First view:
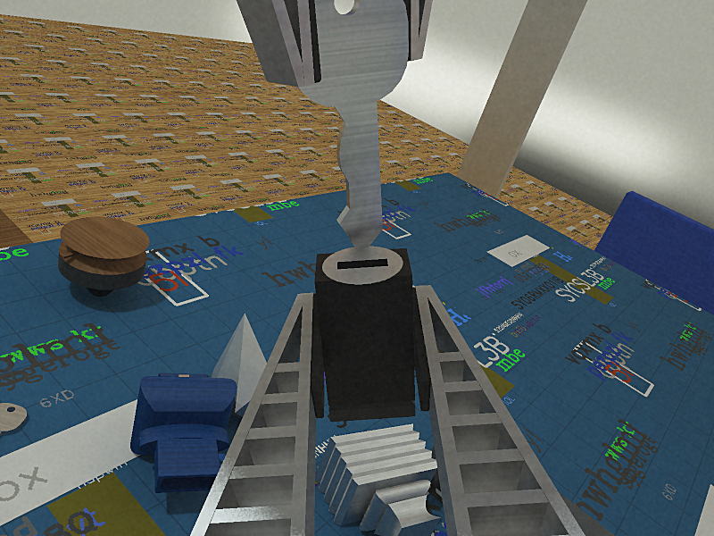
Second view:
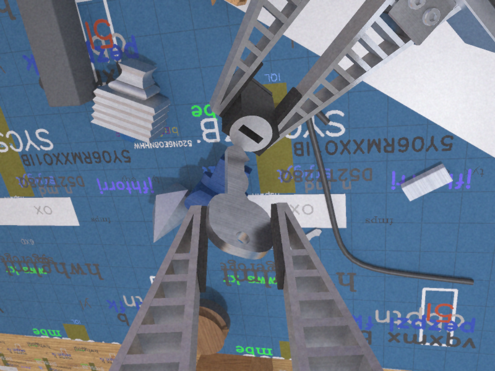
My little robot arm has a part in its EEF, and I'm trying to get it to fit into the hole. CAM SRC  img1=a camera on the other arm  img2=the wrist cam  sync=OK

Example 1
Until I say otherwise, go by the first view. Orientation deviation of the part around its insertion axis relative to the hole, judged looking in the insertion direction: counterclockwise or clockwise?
counterclockwise

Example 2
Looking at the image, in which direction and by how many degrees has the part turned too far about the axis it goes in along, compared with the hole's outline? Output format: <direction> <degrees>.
counterclockwise 14

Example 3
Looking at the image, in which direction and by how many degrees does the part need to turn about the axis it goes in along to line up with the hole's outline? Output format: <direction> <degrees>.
clockwise 14

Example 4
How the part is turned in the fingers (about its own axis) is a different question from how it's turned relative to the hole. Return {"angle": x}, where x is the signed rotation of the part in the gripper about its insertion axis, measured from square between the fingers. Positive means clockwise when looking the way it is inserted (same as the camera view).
{"angle": 27}

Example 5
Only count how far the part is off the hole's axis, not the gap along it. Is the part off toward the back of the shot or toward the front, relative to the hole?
Toward the back

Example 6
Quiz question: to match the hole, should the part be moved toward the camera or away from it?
Toward it

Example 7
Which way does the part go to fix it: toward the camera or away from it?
Toward the camera, 7.2 mm.
